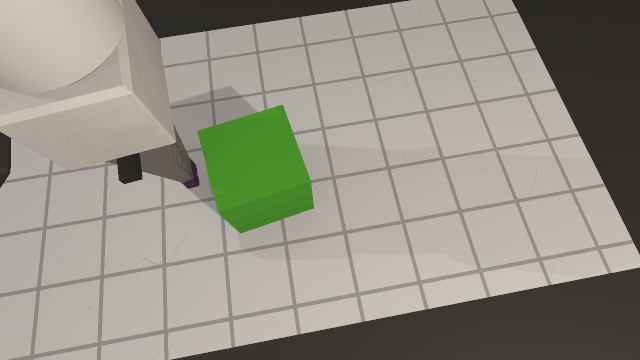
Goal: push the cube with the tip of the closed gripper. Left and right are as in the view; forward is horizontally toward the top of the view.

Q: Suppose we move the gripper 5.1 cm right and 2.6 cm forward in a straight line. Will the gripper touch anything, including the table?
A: Yes
